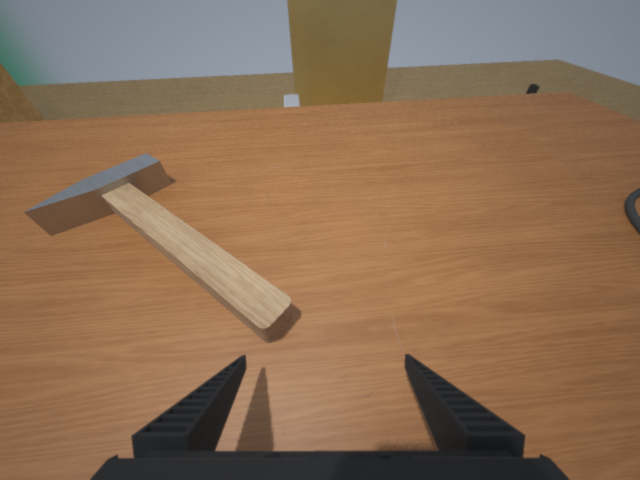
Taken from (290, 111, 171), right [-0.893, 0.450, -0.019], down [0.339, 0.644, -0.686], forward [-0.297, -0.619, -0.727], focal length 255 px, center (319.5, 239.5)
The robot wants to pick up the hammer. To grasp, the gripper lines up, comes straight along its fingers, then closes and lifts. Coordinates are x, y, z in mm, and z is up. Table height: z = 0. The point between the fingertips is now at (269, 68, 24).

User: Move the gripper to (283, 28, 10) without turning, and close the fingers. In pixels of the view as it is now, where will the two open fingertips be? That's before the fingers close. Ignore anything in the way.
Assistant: (213, 322) and (343, 321)

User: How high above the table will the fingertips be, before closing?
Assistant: 10 mm

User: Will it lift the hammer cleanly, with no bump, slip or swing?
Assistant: No

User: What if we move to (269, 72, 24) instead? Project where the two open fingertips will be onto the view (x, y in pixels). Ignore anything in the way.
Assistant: (248, 368) and (409, 367)

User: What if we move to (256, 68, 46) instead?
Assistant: (260, 335) and (434, 334)

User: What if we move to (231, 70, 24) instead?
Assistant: (308, 334) and (456, 333)
